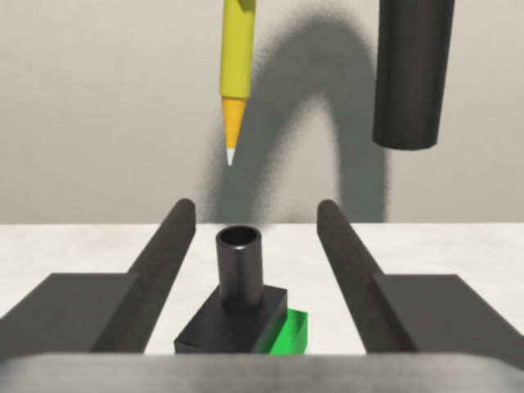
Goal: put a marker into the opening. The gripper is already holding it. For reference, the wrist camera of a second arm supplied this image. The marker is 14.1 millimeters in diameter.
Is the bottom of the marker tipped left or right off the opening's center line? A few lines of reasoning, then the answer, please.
Bottom at [229, 164]
50 mm back along its center line: [236, 56]
If it were straight, that would be at [222, 57]
The difference has a component of 13.7 px right
At about 2.27 px/mm, that's 13.7 / 2.27 = 6.0 mm
Its upper end leans asin(6.0 / 50) = 7° that way, so its bottom points left
Answer: Left

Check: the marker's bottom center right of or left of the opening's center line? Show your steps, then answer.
Bottom at [229, 164], opening at [238, 235]
Gap along the axis ≈ 29.1 mm
Pushed straight in, it lands at [233, 217]
Its miss has a component of 4.2 px left
Scale that way ≈ 2.03 px/mm
Offset = 4.2 / 2.03 = 2.1 mm
Answer: Left

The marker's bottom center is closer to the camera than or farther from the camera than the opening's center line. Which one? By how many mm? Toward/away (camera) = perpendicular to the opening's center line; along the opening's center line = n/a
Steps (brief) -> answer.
Bottom at [229, 164], opening at [238, 235]
Gap along the axis ≈ 29.1 mm
Pushed straight in, it lands at [233, 217]
Its miss has a component of 18.1 px farther from the camera
Scale that way ≈ 0.96 px/mm
Offset = 18.1 / 0.96 = 18.9 mm
Answer: Farther, 18.9 mm

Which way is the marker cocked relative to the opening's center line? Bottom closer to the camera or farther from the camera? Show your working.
If it were straight, the marker would be seen about 69° from end-on
It's seen about 74° from end-on
Its upper end leans 74 - 69 = 5° farther from the camera, so its bottom points closer to the camera
Answer: Closer
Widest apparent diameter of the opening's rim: 38 px
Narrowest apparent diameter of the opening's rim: 19 px
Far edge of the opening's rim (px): [237, 226]
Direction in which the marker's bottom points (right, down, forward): [-0.09, 0.94, 0.34]
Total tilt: 9°
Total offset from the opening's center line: 18.9 mm
